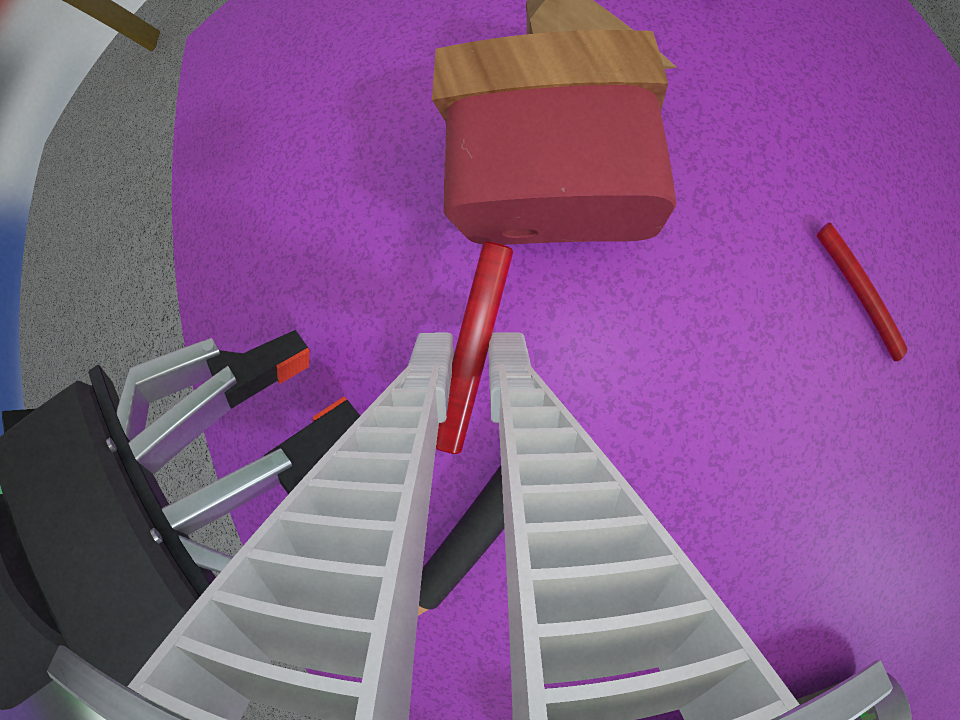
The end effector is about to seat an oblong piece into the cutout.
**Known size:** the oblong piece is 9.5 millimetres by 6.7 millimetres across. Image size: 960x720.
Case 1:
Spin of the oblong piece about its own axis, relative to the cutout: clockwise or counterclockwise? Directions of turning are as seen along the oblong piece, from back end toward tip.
clockwise
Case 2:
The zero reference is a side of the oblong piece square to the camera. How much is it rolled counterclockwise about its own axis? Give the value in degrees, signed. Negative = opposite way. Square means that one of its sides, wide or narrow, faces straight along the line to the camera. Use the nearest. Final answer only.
1
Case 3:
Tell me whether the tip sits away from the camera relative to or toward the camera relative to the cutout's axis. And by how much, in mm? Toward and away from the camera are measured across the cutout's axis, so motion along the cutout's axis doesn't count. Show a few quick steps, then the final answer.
Tip at x=498, y=245, cutout at x=520, y=233
Gap along the axis ≈ 4.0 mm
Pushed straight in, it lands at x=498, y=233
Its miss has a component of 0.7 px toward the camera
Scale that way ≈ 1.03 px/mm
Offset = 0.7 / 1.03 = 0.7 mm
=> toward, 0.7 mm
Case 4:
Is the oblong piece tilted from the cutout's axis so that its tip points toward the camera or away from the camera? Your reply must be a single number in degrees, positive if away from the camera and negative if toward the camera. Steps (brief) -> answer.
If it were straight, the oblong piece would be seen about 73° from end-on
It's seen about 78° from end-on
Its back end leans 78 - 73 = 5° away from the camera, so its tip points toward the camera
=> -5
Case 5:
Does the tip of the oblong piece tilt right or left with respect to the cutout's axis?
right
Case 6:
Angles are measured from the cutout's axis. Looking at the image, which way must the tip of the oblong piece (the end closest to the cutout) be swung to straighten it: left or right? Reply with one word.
left
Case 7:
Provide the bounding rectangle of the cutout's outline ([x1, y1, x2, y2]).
[503, 229, 536, 237]
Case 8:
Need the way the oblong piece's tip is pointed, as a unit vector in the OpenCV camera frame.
[0.25, -0.96, -0.08]
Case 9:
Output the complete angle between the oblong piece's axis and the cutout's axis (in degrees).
15°
